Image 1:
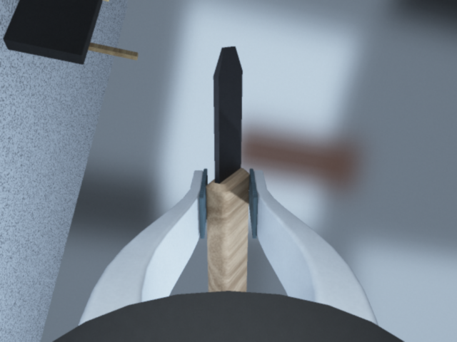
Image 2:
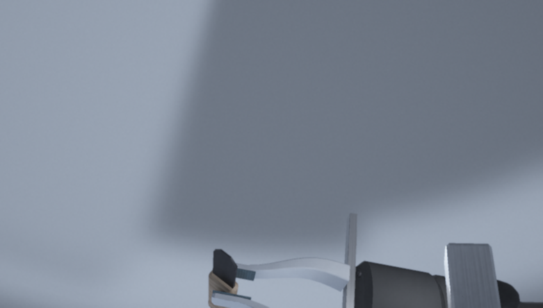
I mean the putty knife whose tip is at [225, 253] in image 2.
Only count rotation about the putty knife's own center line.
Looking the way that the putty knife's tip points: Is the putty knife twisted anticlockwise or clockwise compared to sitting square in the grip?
anticlockwise

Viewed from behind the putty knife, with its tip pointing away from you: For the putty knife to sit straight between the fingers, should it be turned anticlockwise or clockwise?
clockwise

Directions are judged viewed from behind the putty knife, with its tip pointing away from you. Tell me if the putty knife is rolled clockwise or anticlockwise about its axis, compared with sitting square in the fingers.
anticlockwise
